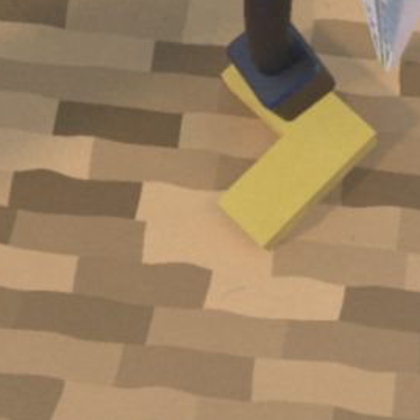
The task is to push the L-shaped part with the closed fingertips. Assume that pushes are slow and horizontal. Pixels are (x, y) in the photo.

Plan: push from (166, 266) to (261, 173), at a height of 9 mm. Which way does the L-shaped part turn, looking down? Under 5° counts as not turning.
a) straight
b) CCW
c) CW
a
